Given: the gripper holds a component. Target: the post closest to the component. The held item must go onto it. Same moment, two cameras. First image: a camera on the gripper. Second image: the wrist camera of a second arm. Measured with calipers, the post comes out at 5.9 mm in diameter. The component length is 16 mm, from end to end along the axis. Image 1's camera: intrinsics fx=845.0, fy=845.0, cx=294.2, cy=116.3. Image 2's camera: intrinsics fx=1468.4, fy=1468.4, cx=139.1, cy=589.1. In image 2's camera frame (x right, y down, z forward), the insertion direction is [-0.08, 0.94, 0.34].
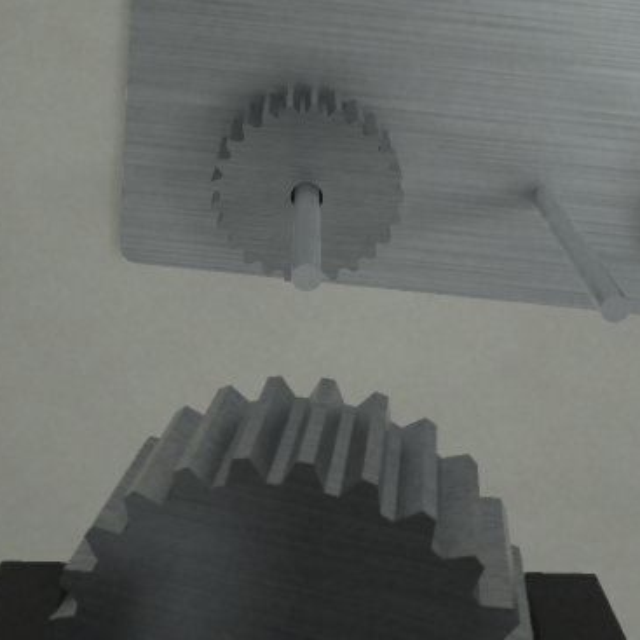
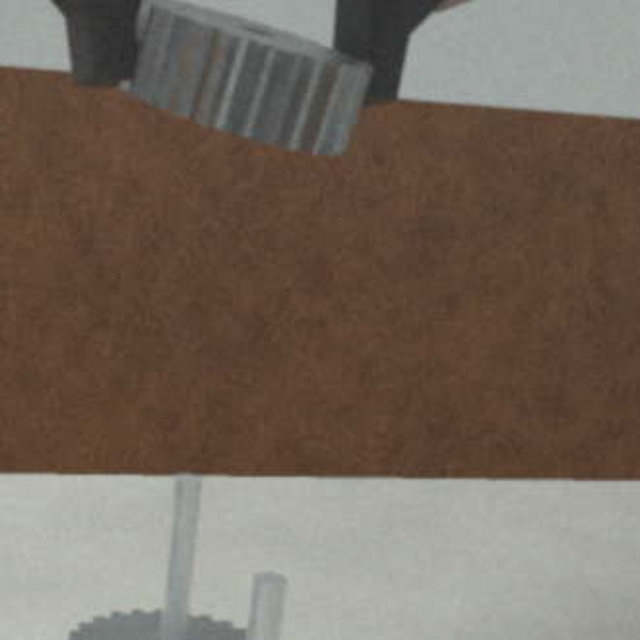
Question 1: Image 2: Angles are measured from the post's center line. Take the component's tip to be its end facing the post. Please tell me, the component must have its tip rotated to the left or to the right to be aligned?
To the right.
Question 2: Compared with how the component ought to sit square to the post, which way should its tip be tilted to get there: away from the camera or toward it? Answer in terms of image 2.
Toward it
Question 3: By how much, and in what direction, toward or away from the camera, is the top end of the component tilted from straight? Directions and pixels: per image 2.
5° toward the camera
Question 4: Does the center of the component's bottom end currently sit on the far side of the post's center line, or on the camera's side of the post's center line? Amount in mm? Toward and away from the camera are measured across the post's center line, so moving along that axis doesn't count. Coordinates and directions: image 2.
Camera's side, 4.1 mm
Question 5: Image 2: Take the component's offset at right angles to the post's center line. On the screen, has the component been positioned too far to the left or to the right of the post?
It has been positioned too far to the right.
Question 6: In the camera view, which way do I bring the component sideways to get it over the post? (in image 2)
To the left
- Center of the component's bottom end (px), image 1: x=308, y=572
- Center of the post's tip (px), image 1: x=306, y=277
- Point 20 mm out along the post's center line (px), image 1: x=306, y=334
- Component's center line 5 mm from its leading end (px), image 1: x=301, y=605
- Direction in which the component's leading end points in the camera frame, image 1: [0.17, -0.15, 0.97]
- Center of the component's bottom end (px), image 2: x=229, y=116
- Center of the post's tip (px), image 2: x=188, y=478
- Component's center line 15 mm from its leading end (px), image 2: x=253, y=36
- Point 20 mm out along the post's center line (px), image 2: x=197, y=385
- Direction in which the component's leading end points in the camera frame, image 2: [-0.27, 0.86, 0.43]
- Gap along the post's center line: 73.9 mm
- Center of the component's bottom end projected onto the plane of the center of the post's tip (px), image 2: x=193, y=483
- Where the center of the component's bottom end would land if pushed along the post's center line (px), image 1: x=308, y=258
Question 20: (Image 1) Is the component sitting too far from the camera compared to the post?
No
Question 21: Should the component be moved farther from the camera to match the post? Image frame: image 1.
Yes
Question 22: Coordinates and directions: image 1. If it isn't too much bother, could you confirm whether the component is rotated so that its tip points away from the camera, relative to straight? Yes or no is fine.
Yes
